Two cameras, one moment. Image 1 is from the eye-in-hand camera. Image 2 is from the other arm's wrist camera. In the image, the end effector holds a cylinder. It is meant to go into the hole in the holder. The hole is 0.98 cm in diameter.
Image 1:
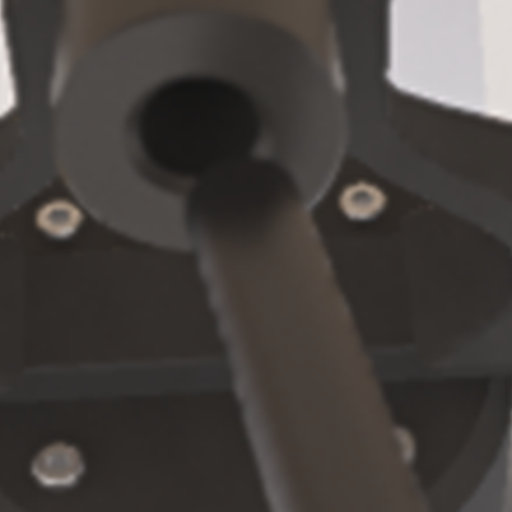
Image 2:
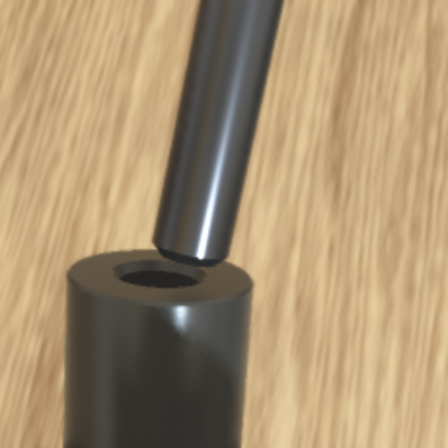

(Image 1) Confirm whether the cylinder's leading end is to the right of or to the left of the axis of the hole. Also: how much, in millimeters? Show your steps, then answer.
Tip at (239, 198), hole at (199, 136)
Gap along the axis ≈ 3.0 mm
Pushed straight in, it lands at (237, 176)
Its miss has a component of 36.6 px to the right
Scale that way ≈ 12.69 px/mm
Offset = 36.6 / 12.69 = 2.9 mm
Final answer: Right, 2.9 mm

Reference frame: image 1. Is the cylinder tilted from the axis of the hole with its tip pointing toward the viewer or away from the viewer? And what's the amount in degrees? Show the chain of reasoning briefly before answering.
Tip at (239, 198)
30 mm back along its center line: (322, 433)
If it were straight, that would be at (253, 460)
The difference has a component of 19.7 px toward the viewer
At about 11.08 px/mm, that's 19.7 / 11.08 = 1.8 mm
Its back end leans asin(1.8 / 30) = 3° that way, so its tip points away from the viewer
Final answer: Away, 3°

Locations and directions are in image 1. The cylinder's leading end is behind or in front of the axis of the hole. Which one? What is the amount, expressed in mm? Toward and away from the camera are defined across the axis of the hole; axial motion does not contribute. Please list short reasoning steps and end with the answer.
Image 1: tip at (239, 198), hole at (199, 136)
Image 2: tip at (187, 259), hole at (158, 273)
Let g be the gap along the axis, d the offset away from image 1's camera, and s the offset to the right in image 1
s ≈ 2.9 mm
In image 1 it looks 4.9 mm out along the axis: 0.56 g + 0.83 d - 0.01 s = 4.9
In image 2 it looks 1.8 mm out along the axis: 0.96 g - 0.28 d + 0.03 s = 1.8
Solving: g = 2.9 mm, d = 4.0 mm
Final answer: Behind, 4.0 mm
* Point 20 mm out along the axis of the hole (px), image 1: (204, 295)
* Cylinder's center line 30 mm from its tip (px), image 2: (240, 4)
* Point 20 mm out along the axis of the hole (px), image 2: (166, 112)
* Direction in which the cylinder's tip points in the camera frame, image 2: [-0.17, 0.97, 0.19]
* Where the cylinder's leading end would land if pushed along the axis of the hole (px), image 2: (186, 283)

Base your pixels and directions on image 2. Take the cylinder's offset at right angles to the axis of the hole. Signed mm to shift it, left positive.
3.4 mm

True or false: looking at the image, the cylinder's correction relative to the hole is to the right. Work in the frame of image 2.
False

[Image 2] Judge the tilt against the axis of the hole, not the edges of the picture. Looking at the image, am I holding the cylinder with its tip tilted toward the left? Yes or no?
Yes
